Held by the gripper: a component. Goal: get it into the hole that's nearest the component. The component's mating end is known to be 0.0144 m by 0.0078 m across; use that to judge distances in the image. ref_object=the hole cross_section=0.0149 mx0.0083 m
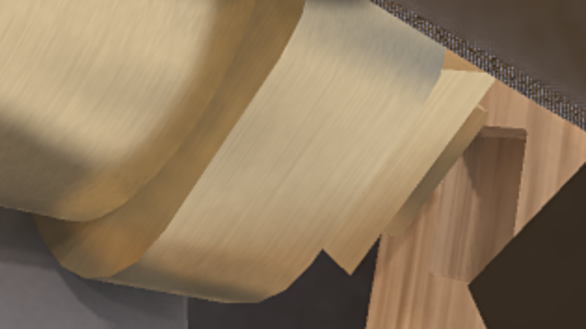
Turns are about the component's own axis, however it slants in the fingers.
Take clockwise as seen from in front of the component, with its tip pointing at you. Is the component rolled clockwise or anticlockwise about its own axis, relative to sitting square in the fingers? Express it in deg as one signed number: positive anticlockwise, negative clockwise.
-6
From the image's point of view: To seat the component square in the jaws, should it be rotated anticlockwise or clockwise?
clockwise
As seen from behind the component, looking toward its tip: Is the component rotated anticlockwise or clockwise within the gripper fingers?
anticlockwise
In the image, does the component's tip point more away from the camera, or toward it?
away
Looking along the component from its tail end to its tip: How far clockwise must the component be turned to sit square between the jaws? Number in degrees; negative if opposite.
6
